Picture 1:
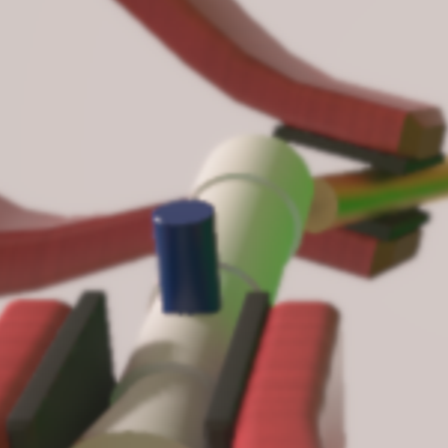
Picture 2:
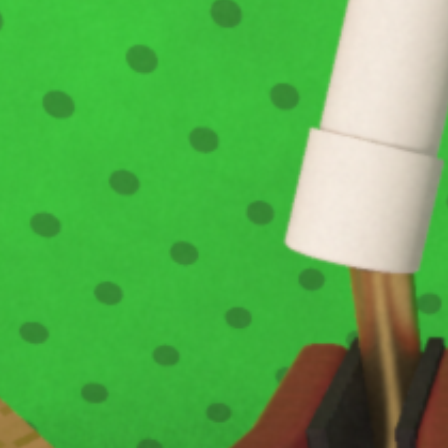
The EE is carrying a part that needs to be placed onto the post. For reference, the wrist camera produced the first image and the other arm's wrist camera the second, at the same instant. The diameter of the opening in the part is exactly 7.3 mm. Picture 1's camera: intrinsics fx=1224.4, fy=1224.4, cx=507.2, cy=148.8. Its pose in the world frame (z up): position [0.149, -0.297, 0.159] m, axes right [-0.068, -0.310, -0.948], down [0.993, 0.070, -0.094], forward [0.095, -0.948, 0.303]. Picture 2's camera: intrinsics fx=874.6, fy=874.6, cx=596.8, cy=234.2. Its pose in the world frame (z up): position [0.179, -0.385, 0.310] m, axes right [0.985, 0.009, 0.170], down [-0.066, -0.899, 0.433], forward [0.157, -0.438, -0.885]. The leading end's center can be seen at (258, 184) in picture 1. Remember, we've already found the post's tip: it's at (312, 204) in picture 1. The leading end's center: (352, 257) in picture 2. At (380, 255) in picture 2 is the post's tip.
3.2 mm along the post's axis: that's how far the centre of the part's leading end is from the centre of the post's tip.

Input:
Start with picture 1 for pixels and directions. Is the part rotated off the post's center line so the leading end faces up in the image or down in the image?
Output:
up

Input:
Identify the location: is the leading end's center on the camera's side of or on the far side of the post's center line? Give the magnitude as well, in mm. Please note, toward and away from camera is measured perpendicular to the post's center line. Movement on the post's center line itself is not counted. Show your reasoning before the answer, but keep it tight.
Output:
Picture 1: leading end at (258, 184), post at (312, 204)
Picture 2: leading end at (352, 257), post at (380, 255)
Let g be the gap along the axis, d the offset away from picture 1's camera, and s the offset downward in picture 1
s ≈ -3.5 mm
In picture 1 it looks 5.7 mm out along the axis: 0.52 g + 0.85 d + 0.02 s = 5.7
In picture 2 it looks 0.1 mm out along the axis: 0.86 g - 0.5 d + 0.08 s = 0.1
Solving: g = 3.2 mm, d = 4.8 mm
=> far side, 4.8 mm

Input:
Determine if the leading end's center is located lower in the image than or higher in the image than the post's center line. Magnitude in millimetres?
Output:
higher, 3.5 mm

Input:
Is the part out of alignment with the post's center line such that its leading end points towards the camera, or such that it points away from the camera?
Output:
away

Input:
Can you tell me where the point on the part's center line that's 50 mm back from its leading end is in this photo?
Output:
(161, 438)

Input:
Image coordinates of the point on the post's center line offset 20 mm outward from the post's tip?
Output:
(213, 224)

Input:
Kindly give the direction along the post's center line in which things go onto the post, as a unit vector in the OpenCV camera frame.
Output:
[0.37, -0.06, 0.93]

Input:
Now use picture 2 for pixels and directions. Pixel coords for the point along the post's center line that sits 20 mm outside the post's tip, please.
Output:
(358, 75)

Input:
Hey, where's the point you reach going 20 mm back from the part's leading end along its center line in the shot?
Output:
(398, 60)

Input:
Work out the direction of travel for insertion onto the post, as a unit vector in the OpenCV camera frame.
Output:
[-0.02, 0.87, 0.49]

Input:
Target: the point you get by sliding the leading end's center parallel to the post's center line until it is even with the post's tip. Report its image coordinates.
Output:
(356, 285)

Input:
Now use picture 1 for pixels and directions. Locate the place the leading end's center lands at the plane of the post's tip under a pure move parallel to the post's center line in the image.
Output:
(273, 181)
